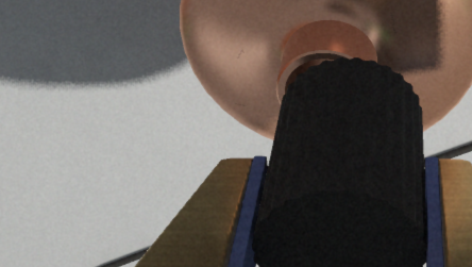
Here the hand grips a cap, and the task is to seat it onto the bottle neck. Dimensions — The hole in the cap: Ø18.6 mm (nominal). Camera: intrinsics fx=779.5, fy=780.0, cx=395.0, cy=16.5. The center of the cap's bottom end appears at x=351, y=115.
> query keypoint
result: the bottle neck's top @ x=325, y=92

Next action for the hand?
Move the cap 5 mm to the left and 4 mm away from the viewer. Then slide it straight on.

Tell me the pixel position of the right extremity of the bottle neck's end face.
x=375, y=98

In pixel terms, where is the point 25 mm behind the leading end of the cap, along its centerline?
x=341, y=232

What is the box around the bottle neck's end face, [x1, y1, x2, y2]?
[275, 51, 375, 131]

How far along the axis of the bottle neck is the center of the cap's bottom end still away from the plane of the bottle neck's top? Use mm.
10 mm

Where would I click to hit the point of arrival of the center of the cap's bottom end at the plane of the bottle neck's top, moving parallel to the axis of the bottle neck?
x=354, y=79
